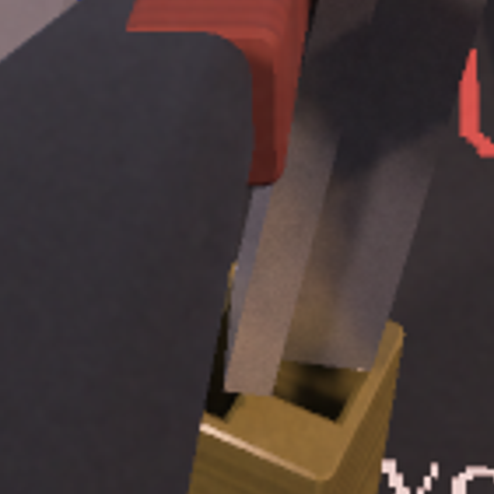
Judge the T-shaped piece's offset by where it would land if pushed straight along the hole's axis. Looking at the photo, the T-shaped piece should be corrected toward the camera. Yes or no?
Yes
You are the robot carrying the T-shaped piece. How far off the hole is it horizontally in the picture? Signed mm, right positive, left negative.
+1.6 mm
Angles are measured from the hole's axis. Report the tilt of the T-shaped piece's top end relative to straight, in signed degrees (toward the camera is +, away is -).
-5°
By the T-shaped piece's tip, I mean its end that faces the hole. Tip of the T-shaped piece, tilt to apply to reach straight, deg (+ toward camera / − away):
-5°
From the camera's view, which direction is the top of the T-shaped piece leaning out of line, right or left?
Right
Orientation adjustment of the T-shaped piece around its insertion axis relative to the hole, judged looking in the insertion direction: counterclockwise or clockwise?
clockwise
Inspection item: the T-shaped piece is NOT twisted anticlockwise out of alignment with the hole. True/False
False
